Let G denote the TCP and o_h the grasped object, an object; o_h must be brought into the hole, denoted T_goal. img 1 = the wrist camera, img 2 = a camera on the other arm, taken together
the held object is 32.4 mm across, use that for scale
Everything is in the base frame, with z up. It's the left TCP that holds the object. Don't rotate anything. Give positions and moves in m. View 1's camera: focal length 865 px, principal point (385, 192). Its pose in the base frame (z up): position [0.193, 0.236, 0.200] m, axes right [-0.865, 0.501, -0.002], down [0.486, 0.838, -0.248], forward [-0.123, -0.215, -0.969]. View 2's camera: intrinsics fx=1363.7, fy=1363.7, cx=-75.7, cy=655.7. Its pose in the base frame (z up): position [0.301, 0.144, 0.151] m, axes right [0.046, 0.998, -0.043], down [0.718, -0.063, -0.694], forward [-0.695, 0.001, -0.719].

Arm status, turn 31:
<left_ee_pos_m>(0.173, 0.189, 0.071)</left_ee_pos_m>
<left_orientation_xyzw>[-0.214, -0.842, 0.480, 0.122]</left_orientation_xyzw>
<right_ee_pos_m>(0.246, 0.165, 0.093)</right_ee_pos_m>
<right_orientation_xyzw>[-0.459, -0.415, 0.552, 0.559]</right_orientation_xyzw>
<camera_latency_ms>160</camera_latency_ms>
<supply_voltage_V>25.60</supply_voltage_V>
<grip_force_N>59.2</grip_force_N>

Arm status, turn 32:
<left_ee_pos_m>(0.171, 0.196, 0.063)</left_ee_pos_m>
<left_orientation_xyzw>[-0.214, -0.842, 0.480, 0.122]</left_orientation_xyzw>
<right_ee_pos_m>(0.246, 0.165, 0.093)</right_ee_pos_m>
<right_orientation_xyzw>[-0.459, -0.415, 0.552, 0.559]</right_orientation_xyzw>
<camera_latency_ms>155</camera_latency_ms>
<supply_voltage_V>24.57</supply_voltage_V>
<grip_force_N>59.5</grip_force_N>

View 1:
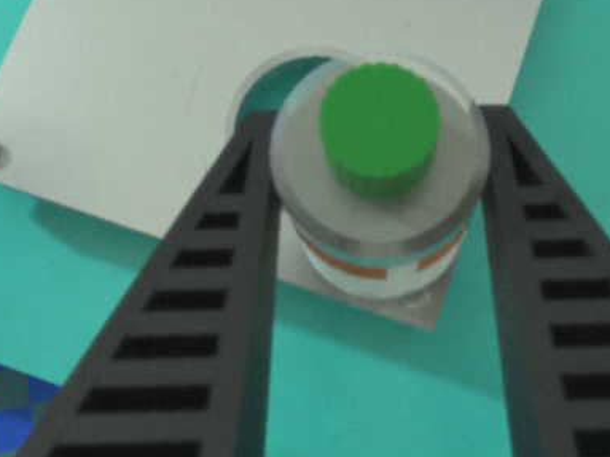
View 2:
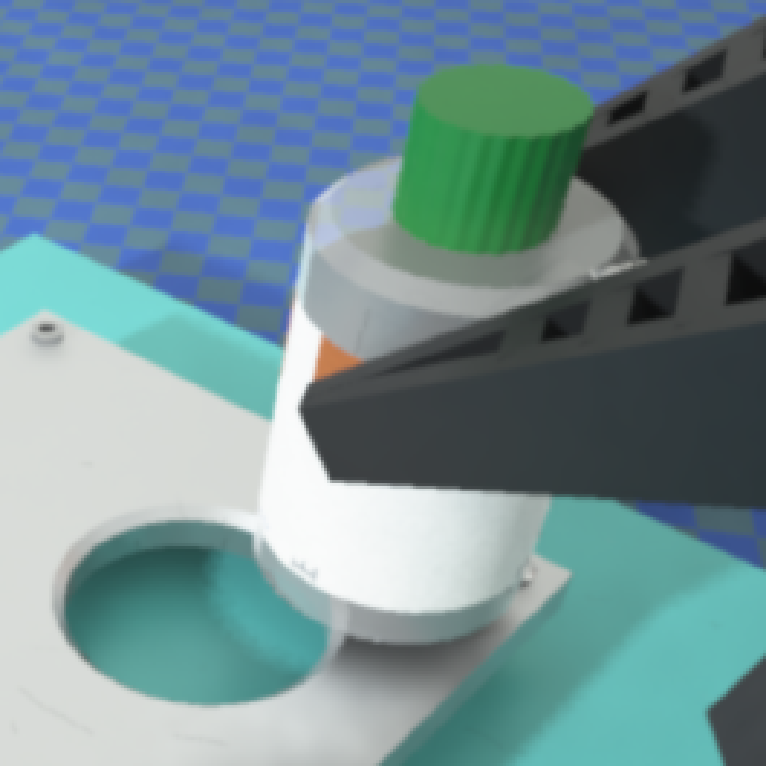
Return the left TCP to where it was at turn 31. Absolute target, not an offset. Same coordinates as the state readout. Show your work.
Now at (0.171, 0.196, 0.063)
Move by (0.002, -0.007, 0.008)
x: 0.171 + 0.002 = 0.173
y: 0.196 - 0.007 = 0.189
z: 0.063 + 0.008 = 0.071
So: (0.173, 0.189, 0.071)
